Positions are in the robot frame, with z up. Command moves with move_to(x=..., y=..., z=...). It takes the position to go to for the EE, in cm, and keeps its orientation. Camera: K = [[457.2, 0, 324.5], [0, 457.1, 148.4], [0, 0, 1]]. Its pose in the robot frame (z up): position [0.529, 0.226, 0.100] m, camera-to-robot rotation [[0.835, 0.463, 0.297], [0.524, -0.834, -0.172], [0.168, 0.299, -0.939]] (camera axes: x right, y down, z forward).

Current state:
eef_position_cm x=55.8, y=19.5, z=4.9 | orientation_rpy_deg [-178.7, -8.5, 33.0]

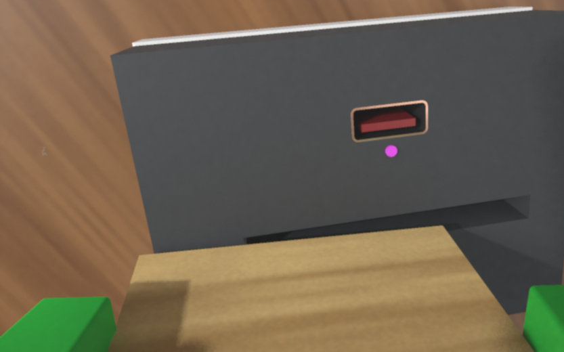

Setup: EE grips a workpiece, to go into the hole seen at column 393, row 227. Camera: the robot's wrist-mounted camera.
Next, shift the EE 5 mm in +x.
move_to(x=56.3, y=19.5, z=4.9)

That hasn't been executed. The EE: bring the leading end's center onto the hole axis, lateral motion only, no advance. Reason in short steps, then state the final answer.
Now at x=55.8, y=19.5, z=4.9
Move by x=1.4, y=1.0, z=0.0
x: 55.8 + 1.4 = 57.2
y: 19.5 + 1.0 = 20.5
z: 4.9 + 0.0 = 4.9
So: move_to(x=57.2, y=20.5, z=4.9)
